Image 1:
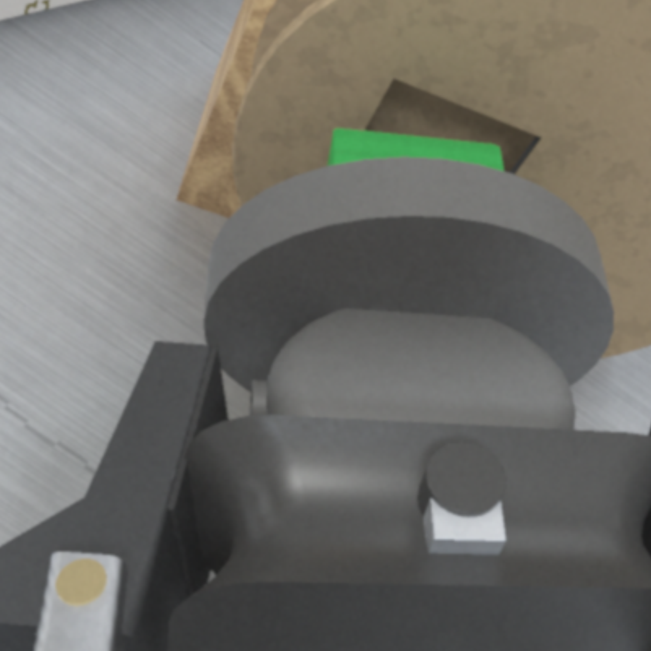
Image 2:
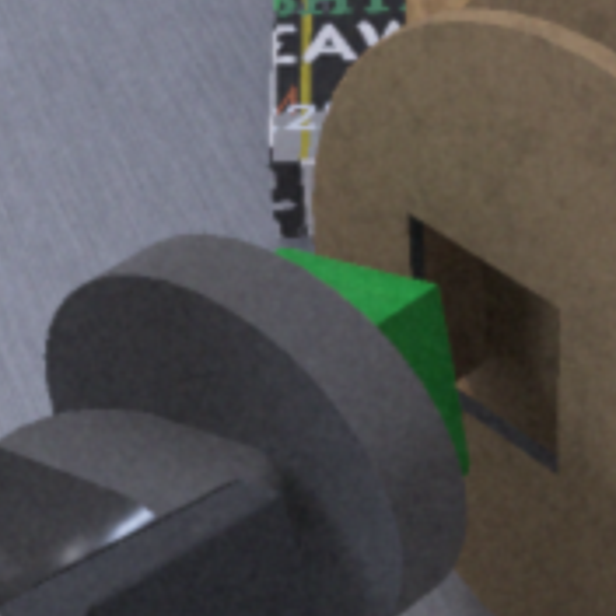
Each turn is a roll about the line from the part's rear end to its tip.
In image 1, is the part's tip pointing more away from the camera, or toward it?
away

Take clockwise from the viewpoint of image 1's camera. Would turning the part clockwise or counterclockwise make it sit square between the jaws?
counterclockwise
